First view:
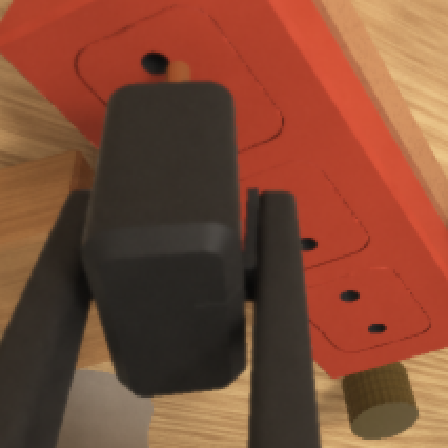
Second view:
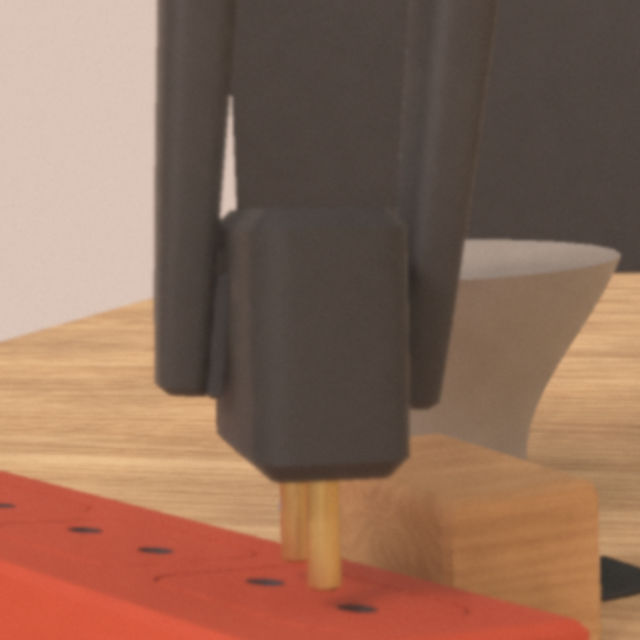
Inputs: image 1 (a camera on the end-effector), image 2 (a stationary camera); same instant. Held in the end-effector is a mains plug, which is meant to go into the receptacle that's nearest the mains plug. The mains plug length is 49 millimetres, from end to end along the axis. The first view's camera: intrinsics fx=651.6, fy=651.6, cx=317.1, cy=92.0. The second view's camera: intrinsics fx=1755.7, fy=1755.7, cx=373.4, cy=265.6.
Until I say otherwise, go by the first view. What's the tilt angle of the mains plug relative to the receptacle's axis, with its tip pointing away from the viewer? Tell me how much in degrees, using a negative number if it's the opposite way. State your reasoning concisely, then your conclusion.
Tip at (182, 107)
30 mm back along its center line: (177, 226)
If it were straight, that would be at (159, 228)
The difference has a component of 3.8 px toward the viewer
At about 3.91 px/mm, that's 3.8 / 3.91 = 1.0 mm
Its tail end leans asin(1.0 / 30) = 2° that way, so its tip points away from the viewer
So: 2
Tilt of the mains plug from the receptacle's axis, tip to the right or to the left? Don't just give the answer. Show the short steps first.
Tip at (182, 107)
30 mm back along its center line: (177, 226)
If it were straight, that would be at (159, 228)
The difference has a component of 17.2 px to the right
At about 6.26 px/mm, that's 17.2 / 6.26 = 2.7 mm
Its tail end leans asin(2.7 / 30) = 5° that way, so its tip points to the left
So: Left
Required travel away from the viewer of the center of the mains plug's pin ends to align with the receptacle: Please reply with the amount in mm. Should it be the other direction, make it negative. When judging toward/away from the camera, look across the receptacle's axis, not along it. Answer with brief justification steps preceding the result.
The first view: tip at (182, 107), receptacle at (183, 97)
The second view: tip at (310, 574), receptacle at (309, 594)
Let g be the gap along the axis, d the offset away from the first view's camera, and s the offset to the right in the first view
s ≈ 0.2 mm
In the first view it looks 2.0 mm out along the axis: 0.65 g + 0.76 d = 2.0
In the second view it looks 2.7 mm out along the axis: 0.98 g + 0.18 d = 2.7
Solving: g = 2.7 mm, d = 0.3 mm
So: -0.3
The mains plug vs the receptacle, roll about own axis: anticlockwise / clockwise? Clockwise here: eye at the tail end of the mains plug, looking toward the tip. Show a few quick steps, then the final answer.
Across its tip, its midline runs from (171, 107) to (193, 106)
Matched to the receptacle, that would run from (173, 111) to (191, 102)
So it's rolled about 29° clockwise
So: Clockwise
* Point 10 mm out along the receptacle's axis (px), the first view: (177, 131)
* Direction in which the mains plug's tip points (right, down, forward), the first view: [-0.13, -0.63, 0.77]
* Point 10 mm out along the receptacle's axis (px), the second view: (315, 520)
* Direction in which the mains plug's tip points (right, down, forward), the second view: [0.02, 1.00, 0.03]
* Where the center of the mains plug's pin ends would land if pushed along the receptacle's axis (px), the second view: (308, 594)
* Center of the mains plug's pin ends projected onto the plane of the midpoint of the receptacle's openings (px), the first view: (184, 98)
